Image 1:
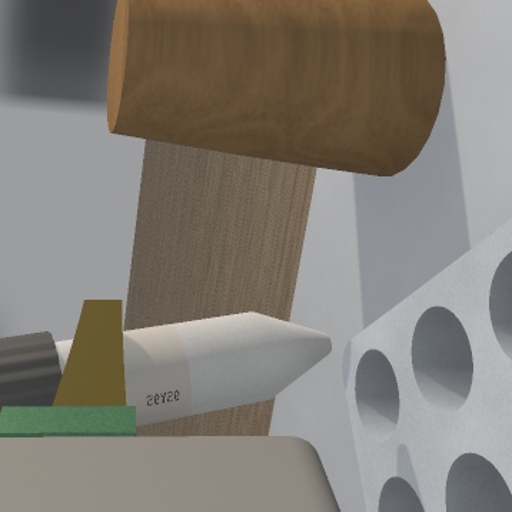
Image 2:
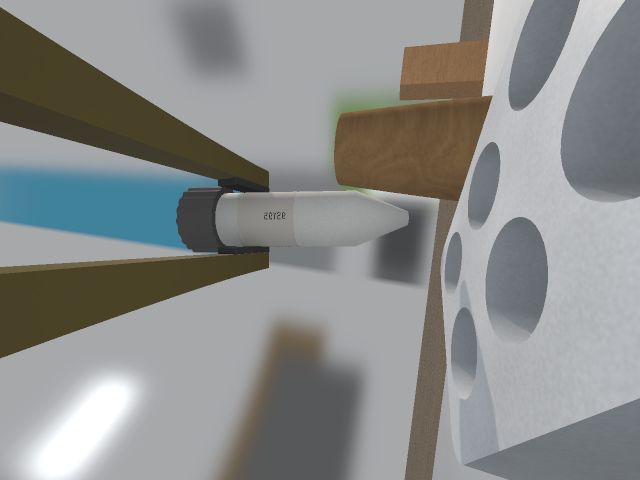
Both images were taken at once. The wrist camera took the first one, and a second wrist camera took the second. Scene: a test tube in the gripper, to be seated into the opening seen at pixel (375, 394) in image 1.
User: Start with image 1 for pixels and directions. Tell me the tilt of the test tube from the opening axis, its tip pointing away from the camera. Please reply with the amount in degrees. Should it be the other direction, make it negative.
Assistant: 6

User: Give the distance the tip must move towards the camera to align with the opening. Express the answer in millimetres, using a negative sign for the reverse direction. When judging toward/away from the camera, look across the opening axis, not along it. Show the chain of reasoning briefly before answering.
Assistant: Image 1: tip at (325, 343), opening at (375, 394)
Image 2: tip at (407, 218), opening at (452, 264)
Let g be the gap along the axis, d the offset away from image 1's camera, and s the offset downward in image 1
s ≈ -13.0 mm
In image 1 it looks 11.6 mm out along the axis: 0.88 g + 0.47 d + 0.02 s = 11.6
In image 2 it looks -15.6 mm across the axis (down is positive): 0.44 d + 0.9 s = -15.6
Solving: g = 18.2 mm, d = -8.9 mm
Answer: -8.9

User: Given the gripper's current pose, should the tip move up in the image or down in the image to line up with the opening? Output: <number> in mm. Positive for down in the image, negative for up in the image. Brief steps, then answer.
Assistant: Tip at (325, 343), opening at (375, 394)
Gap along the axis ≈ 18.2 mm
Pushed straight in, it lands at (388, 345)
Its miss has a component of 49.7 px up in the image
Scale that way ≈ 3.81 px/mm
Offset = 49.7 / 3.81 = 13.0 mm
Answer: 13.0

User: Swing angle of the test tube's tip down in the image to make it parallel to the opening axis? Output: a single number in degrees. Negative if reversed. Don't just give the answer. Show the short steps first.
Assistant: Tip at (325, 343)
50 mm back along its center line: (148, 374)
If it were straight, that would be at (141, 336)
The difference has a component of 38.0 px down in the image
At about 4.15 px/mm, that's 38.0 / 4.15 = 9.2 mm
Its tail end leans asin(9.2 / 50) = 11° that way, so its tip points up in the image
Answer: 11
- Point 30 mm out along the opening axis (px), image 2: (372, 253)
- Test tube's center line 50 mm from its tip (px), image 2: (282, 219)
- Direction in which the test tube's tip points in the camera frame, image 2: [0.99, 0.00, -0.11]
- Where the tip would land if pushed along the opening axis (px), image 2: (458, 222)

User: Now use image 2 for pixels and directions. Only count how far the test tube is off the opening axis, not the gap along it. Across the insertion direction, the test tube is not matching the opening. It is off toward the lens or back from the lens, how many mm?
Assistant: Toward the lens, 1.0 mm.

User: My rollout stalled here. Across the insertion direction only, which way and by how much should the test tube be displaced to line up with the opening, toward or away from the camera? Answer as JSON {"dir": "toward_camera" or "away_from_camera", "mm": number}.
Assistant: {"dir": "away_from_camera", "mm": 1.0}
